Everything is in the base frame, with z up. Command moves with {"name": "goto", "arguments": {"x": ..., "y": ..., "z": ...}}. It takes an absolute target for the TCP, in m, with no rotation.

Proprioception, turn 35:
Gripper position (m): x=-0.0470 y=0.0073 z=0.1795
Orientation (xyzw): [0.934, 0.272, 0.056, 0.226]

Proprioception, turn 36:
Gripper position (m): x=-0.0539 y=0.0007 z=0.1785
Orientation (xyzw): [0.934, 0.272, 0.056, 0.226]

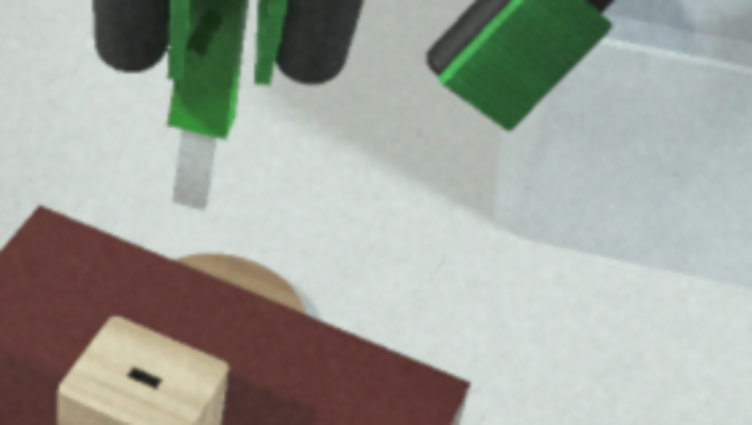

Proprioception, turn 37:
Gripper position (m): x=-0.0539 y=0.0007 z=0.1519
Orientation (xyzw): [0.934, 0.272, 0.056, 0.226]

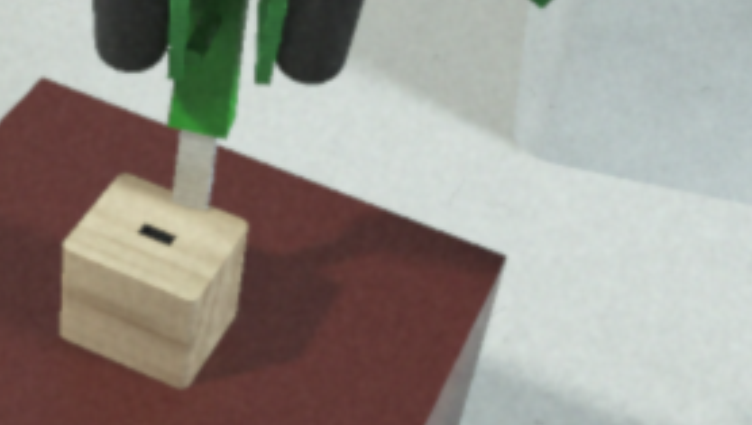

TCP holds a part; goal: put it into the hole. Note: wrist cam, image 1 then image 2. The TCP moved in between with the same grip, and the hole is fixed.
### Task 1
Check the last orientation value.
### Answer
[0.934, 0.272, 0.056, 0.226]
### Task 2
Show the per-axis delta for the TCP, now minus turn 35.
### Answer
x=-0.0069 y=-0.0066 z=-0.0276
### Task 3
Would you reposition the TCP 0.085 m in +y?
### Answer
{"name": "goto", "arguments": {"x": -0.0539, "y": 0.0857, "z": 0.1519}}
